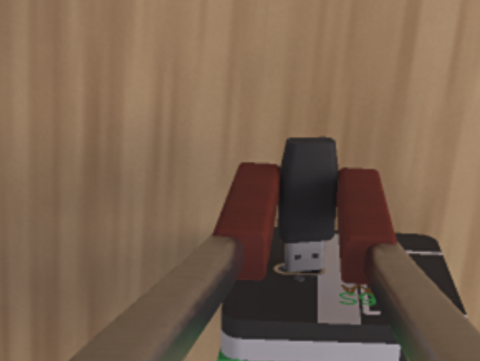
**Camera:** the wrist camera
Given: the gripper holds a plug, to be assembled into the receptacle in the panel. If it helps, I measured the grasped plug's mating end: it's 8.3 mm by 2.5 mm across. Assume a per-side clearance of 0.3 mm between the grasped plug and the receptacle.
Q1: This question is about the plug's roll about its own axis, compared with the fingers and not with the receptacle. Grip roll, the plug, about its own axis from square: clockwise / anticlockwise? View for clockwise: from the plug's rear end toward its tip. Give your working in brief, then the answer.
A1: Across its tip, its midline runs from [284, 270] to [323, 266]
Square in the fingers, that would run from [283, 267] to [324, 269]
So it's rolled about 16° anticlockwise
Answer: Anticlockwise
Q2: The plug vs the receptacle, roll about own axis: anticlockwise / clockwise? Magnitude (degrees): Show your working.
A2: Across its tip, its midline runs from [284, 270] to [323, 266]
Matched to the receptacle, that would run from [283, 267] to [324, 269]
So it's rolled about 16° anticlockwise
Answer: 16° anticlockwise
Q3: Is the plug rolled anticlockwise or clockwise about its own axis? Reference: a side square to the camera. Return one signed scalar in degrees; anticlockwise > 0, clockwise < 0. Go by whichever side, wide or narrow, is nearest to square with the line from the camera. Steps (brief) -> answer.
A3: Across its tip, its midline runs from [284, 270] to [323, 266]
Square to the camera, that would run from [283, 267] to [324, 269]
So it's rolled about 16° anticlockwise
Answer: 16
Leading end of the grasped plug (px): [304, 268]
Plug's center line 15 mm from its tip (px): [307, 199]
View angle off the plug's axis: 64°
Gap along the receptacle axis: 0.9 mm
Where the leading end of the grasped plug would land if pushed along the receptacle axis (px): [303, 272]
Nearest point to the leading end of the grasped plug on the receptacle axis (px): [300, 265]
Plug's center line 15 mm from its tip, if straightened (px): [307, 199]
